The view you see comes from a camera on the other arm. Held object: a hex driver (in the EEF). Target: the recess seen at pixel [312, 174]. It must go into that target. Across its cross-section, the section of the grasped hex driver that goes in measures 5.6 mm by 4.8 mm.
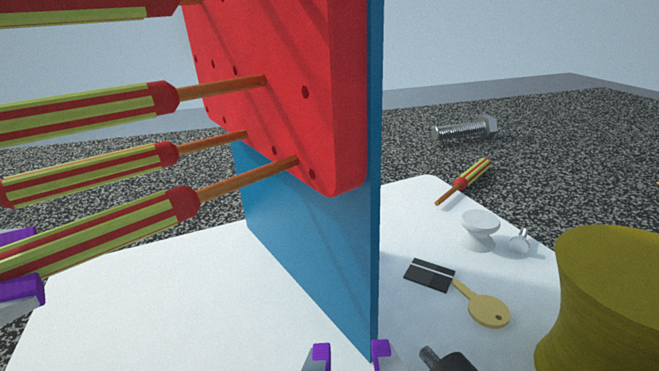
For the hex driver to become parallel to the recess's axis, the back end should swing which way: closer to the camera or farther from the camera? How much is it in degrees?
1° closer
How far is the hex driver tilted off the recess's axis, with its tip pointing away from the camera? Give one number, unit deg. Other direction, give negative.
-1
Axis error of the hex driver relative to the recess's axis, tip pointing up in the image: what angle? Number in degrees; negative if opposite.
3
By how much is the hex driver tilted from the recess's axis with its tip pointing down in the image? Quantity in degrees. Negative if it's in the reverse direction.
-3
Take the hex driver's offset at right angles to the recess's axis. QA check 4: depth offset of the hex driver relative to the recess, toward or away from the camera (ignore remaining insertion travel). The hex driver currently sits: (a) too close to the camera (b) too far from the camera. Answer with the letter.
b
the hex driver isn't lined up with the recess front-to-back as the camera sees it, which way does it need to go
forward, toward the camera
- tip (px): (296, 159)
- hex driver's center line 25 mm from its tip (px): (245, 179)
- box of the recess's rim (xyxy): [308, 168, 315, 180]
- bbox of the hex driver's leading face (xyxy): [293, 154, 299, 165]
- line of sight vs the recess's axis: 63°
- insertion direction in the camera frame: [0.81, -0.31, 0.50]
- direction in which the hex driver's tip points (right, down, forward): [0.80, -0.36, 0.48]
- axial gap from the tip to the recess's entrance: 0 mm
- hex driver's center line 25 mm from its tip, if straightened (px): (245, 176)
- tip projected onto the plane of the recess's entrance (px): (297, 159)
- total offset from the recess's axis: 13 mm
